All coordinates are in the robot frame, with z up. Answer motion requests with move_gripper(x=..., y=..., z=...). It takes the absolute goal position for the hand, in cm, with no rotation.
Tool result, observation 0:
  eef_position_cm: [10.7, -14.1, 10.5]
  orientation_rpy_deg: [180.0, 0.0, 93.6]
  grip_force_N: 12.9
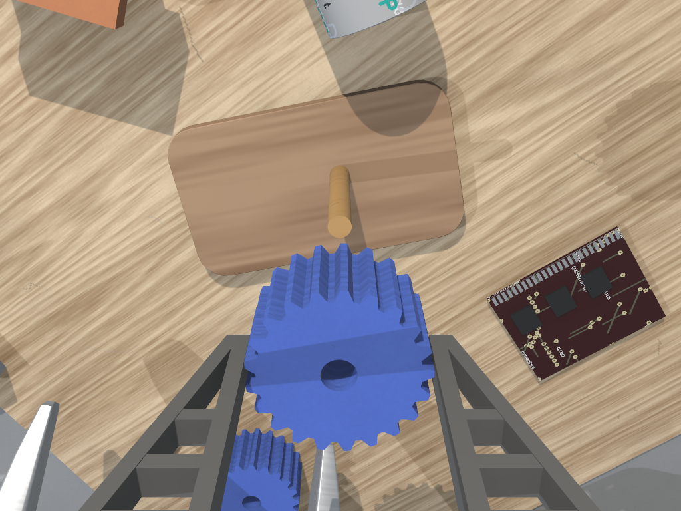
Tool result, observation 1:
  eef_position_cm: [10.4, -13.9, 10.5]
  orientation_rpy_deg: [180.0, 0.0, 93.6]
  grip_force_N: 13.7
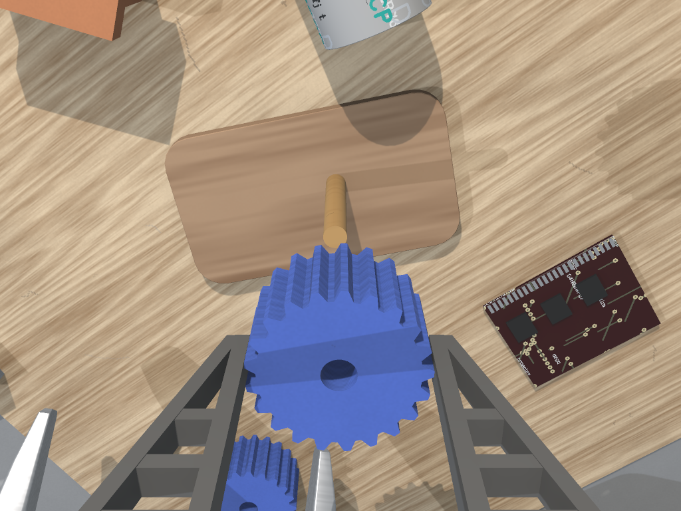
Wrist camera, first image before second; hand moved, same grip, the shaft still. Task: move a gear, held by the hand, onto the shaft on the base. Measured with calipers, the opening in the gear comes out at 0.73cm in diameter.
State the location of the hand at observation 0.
[10.7, -14.1, 10.5]
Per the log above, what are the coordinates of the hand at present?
[10.4, -13.9, 10.5]
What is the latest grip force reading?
13.7 N
